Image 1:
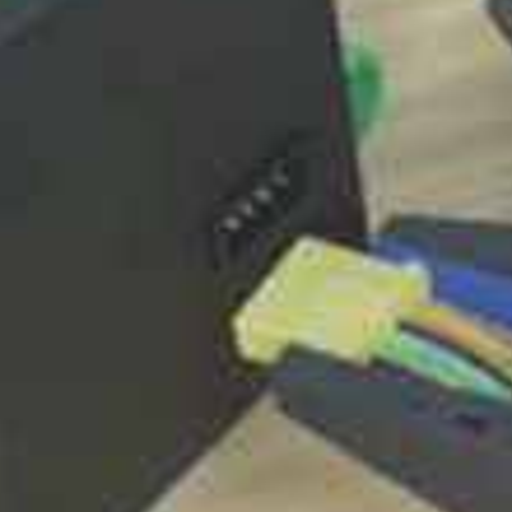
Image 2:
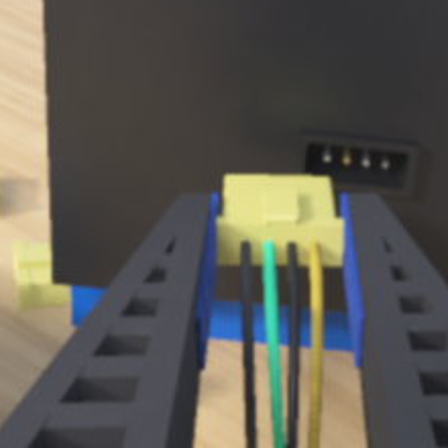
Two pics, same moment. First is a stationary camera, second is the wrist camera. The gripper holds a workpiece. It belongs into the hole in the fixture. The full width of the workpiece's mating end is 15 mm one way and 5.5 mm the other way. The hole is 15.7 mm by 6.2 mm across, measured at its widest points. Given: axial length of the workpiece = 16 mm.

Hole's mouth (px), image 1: [268, 205]
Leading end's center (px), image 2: [277, 192]
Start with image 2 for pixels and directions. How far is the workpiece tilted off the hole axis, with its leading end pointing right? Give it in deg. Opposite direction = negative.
-5
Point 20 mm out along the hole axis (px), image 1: [408, 258]
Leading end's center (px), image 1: [271, 295]
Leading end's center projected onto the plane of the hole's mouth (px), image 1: [210, 270]
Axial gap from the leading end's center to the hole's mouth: 9 mm
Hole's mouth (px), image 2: [356, 166]
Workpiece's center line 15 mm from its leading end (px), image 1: [385, 330]
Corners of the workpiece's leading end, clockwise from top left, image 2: [225, 173], [330, 176], [328, 210], [225, 208]
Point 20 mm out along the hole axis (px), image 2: [356, 227]
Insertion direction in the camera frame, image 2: [-0.03, -0.48, 0.88]
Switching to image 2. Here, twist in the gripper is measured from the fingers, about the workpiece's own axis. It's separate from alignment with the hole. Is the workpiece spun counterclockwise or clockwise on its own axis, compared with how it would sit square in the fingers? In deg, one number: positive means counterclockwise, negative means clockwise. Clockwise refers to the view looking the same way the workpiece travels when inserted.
-2
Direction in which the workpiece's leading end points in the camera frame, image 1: [-0.87, -0.28, 0.40]
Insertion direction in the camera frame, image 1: [-0.83, -0.33, 0.45]
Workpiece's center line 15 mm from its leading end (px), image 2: [280, 242]
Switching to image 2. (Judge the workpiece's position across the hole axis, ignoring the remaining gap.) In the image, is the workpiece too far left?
Yes
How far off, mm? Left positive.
11 mm
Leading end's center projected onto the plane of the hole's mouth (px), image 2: [281, 166]
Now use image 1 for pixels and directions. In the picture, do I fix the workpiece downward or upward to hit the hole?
Fix it upward in the picture.
